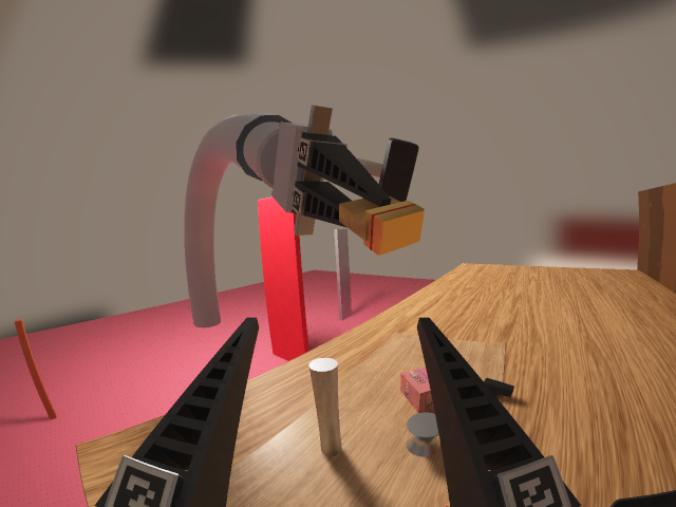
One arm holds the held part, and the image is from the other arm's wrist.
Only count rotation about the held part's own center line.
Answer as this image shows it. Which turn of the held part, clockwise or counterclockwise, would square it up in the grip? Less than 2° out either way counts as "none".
Clockwise
